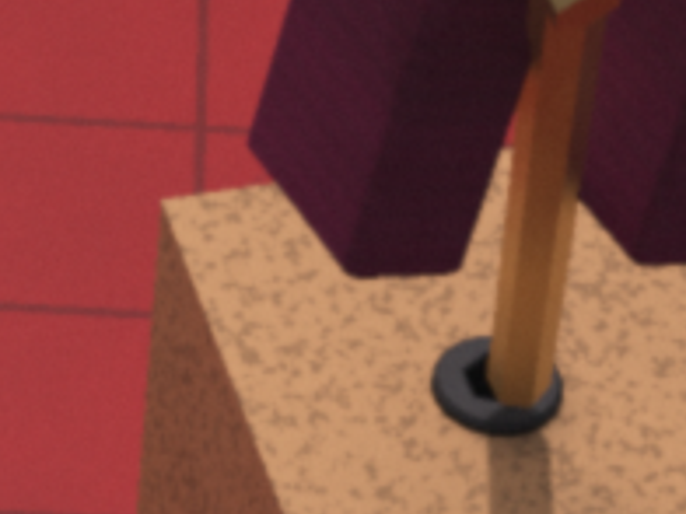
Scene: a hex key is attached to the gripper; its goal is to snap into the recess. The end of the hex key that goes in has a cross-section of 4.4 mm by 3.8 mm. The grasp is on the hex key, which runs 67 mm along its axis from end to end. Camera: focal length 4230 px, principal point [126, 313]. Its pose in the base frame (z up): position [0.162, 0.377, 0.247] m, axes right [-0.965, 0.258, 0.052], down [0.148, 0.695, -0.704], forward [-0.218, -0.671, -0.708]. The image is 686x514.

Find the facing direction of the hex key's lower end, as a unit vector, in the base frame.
[-0.19, -0.37, -0.91]
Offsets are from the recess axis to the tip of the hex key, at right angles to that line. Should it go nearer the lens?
No
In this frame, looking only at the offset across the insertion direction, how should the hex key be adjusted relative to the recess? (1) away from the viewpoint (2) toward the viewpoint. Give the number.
1
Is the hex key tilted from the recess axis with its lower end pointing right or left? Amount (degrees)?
0.8° right
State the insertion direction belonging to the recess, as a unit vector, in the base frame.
[0.00, 0.00, -1.00]
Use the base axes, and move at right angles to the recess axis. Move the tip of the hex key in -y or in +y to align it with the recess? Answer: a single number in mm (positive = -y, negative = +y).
2.9
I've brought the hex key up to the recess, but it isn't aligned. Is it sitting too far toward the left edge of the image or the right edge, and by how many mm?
The right edge, 1.4 mm
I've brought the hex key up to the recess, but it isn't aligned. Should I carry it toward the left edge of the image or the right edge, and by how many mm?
The left edge, 1.4 mm
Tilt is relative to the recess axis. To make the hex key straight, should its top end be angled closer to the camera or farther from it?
It should be angled farther from the camera.
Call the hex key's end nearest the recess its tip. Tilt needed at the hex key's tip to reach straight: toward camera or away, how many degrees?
Toward, 24.6°
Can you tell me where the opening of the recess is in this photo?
[498, 378]
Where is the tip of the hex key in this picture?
[518, 381]
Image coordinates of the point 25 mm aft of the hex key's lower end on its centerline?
[536, 246]
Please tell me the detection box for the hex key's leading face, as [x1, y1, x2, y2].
[488, 354, 548, 408]
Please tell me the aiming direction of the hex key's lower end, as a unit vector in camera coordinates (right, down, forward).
[0.04, 0.35, 0.93]
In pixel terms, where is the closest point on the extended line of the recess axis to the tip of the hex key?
[502, 351]
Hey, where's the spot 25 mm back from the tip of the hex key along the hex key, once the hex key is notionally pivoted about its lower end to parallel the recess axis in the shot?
[564, 112]
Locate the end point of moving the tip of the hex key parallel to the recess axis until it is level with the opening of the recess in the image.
[514, 407]
